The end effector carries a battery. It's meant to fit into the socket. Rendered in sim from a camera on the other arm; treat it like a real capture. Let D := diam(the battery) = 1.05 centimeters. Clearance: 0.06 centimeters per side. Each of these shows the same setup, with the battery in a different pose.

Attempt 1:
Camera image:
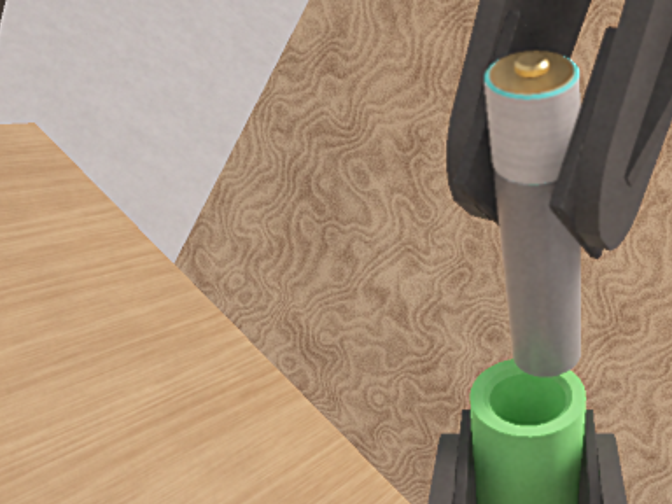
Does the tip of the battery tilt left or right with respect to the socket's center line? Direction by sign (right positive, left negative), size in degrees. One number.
+3.3
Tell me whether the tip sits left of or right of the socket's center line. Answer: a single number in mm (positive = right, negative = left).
+3
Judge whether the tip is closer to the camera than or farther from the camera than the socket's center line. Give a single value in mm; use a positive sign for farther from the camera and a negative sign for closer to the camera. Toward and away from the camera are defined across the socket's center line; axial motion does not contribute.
+6

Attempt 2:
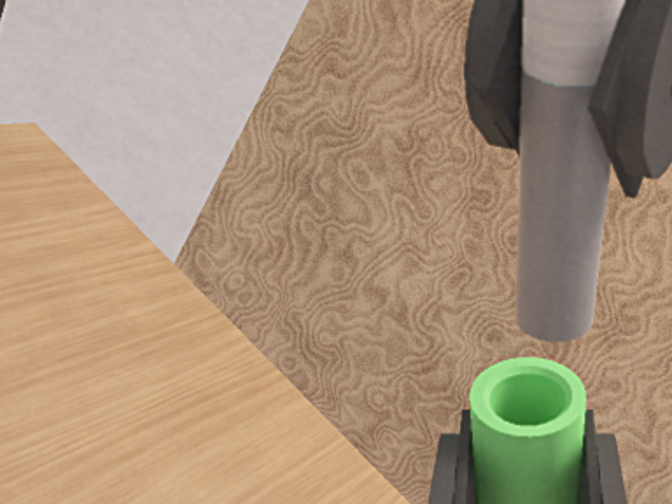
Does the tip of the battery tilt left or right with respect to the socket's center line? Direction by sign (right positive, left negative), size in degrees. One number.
-1.8
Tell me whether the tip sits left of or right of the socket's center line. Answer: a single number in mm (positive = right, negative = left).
+3
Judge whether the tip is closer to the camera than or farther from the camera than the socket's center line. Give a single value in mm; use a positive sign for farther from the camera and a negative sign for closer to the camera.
-2

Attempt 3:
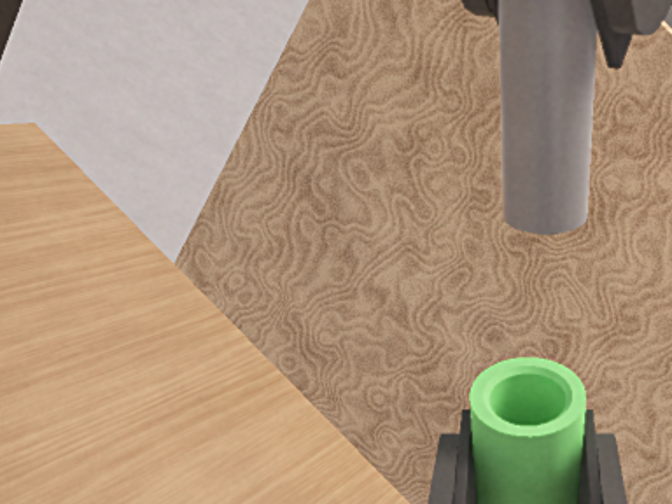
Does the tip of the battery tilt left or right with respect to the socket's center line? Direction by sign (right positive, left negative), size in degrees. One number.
+0.1
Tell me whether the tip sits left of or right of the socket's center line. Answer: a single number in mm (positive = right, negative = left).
+2
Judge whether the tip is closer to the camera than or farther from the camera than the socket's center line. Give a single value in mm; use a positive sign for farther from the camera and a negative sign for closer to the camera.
+1

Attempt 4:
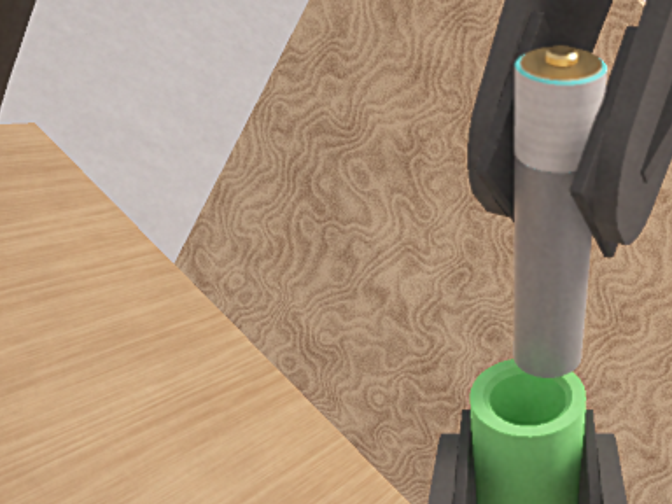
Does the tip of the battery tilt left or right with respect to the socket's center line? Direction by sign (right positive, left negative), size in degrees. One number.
-0.9
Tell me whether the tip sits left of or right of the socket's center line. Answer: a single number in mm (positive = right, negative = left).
+3
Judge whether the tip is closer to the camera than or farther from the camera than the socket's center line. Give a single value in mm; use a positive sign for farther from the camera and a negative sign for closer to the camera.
+6

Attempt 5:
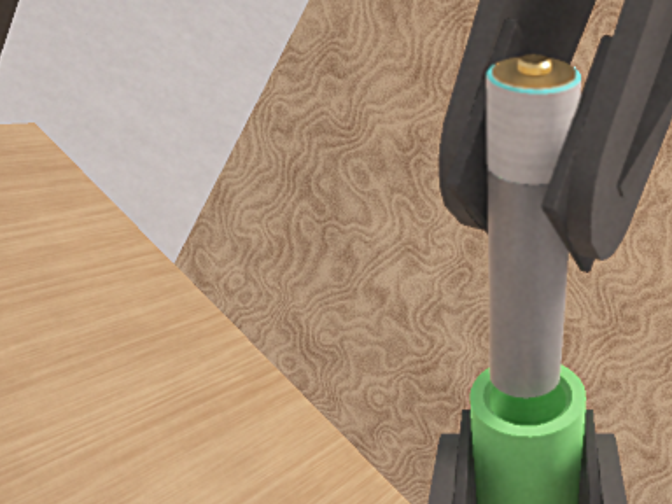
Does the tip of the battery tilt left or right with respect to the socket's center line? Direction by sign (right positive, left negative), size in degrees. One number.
-1.3
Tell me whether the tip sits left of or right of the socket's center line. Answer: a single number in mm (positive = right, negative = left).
0
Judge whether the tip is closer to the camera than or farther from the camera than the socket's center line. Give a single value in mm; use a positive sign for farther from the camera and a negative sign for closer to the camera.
+1

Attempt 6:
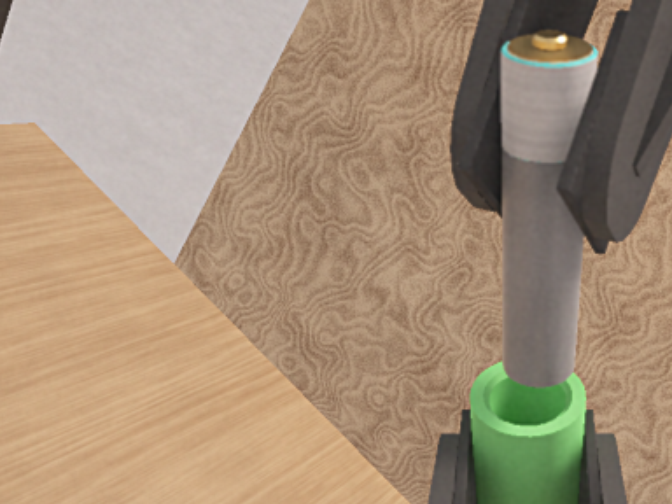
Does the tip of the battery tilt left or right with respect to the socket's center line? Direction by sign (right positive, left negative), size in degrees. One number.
-0.9
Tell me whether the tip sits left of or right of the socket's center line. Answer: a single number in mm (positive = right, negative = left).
+2
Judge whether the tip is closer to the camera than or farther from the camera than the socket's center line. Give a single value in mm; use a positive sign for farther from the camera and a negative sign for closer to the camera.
+1

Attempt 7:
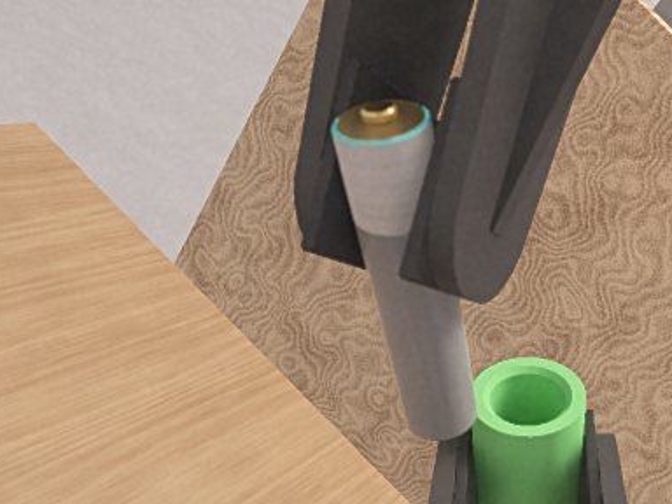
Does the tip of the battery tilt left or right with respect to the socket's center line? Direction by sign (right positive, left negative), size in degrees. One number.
+4.2
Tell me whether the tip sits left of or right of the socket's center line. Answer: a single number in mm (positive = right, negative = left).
-13
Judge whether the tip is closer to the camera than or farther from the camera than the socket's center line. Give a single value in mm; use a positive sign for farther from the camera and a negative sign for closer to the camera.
-4

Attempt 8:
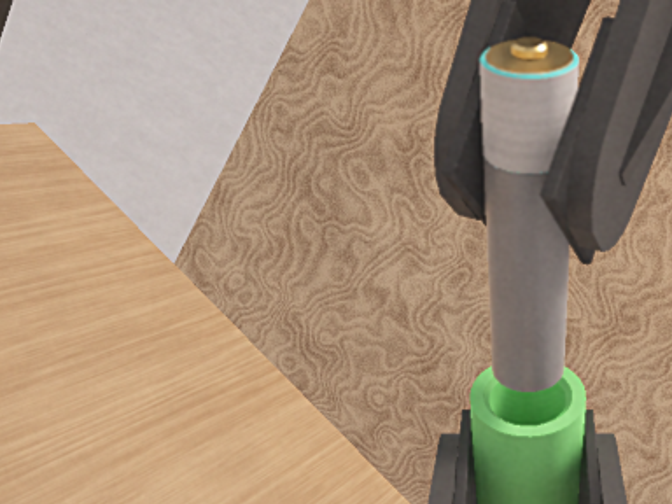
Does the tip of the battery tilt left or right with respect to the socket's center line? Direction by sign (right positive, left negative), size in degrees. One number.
0.0
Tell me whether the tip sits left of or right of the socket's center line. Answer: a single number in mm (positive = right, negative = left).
0
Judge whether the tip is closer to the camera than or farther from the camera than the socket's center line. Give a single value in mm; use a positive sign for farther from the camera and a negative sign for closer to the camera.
0
